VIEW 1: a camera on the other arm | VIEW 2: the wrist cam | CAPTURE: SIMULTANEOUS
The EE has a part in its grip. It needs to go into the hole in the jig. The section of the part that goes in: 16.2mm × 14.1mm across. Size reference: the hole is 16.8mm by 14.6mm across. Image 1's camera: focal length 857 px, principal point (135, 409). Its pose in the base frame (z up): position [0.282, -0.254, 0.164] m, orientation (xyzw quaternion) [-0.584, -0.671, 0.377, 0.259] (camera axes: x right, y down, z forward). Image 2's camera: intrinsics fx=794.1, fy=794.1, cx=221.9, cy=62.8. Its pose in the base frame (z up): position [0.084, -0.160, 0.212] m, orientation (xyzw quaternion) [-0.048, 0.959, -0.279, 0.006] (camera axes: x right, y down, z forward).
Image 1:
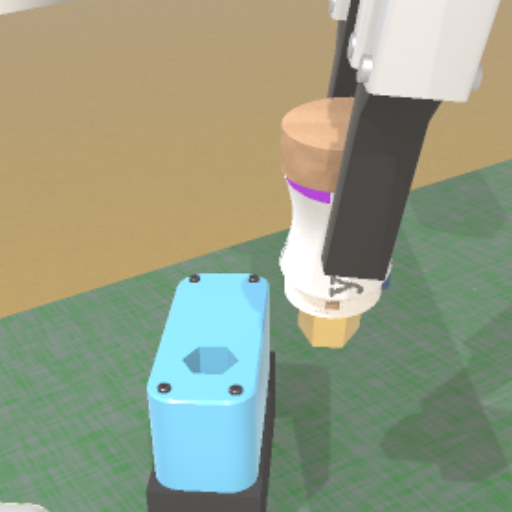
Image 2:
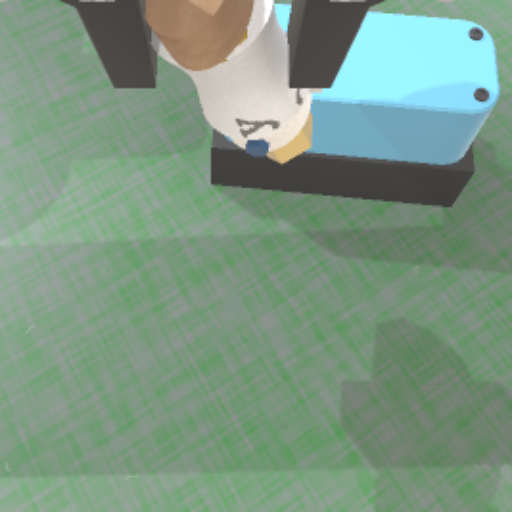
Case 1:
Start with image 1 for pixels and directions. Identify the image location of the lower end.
(328, 328)
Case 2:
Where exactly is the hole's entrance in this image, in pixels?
(210, 360)
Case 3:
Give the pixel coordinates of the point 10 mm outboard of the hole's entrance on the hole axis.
(208, 330)
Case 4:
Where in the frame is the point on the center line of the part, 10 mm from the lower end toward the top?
(330, 303)
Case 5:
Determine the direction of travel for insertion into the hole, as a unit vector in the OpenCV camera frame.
[0.09, 0.81, 0.58]
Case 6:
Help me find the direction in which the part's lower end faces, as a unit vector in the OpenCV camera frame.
[0.11, 0.57, 0.82]
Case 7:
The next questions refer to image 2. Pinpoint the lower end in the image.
(284, 134)
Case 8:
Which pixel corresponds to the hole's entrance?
(298, 51)
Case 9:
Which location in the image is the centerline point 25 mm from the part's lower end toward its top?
(255, 84)
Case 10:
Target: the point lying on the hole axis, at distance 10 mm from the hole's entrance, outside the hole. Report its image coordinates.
(301, 31)
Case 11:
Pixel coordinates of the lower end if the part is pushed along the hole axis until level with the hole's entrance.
(280, 158)
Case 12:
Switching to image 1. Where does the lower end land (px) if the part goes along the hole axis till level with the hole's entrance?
(326, 368)
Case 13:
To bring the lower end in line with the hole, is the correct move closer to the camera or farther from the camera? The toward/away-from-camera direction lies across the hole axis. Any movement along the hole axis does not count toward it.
Farther
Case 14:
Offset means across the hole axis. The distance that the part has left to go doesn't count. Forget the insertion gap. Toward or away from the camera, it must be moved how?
Away from the camera
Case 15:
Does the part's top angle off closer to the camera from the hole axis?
Yes
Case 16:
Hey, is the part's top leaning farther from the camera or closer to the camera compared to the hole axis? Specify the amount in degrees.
19 deg closer
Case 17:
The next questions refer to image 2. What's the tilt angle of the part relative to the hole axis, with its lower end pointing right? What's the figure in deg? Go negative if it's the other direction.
19
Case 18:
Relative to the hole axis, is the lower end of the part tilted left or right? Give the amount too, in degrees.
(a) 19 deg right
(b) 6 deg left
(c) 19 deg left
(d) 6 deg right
a
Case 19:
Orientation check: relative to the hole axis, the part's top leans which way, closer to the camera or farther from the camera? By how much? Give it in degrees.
4 deg closer
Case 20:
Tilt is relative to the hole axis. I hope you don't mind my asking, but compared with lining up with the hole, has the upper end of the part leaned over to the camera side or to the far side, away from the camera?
Camera side
